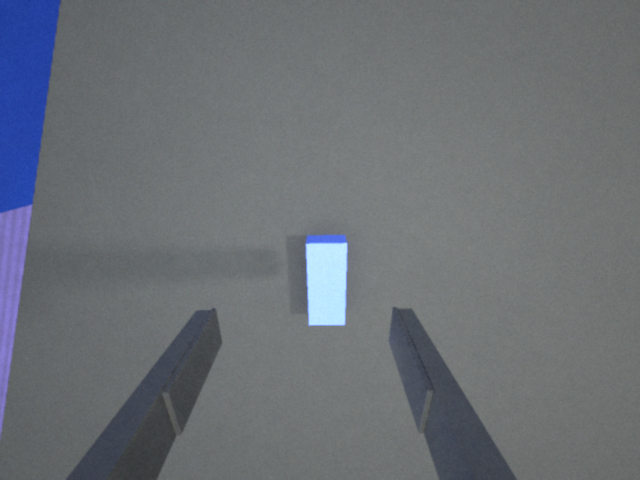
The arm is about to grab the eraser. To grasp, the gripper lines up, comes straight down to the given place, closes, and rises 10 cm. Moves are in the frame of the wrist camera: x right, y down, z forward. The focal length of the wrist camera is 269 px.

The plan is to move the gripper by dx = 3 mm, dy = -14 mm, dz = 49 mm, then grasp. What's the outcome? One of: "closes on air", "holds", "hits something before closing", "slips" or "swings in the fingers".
holds

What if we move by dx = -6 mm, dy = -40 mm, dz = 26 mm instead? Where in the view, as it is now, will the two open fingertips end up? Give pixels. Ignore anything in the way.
(227, 229) and (365, 228)

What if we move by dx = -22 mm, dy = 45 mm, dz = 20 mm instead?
(189, 405) and (334, 404)

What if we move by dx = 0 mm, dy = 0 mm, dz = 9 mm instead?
(227, 318) and (384, 316)

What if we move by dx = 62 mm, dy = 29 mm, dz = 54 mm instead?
(354, 345) and (468, 344)

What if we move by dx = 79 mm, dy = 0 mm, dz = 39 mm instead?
(387, 303) and (513, 302)

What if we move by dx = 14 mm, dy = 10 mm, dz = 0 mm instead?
(254, 350) and (425, 349)
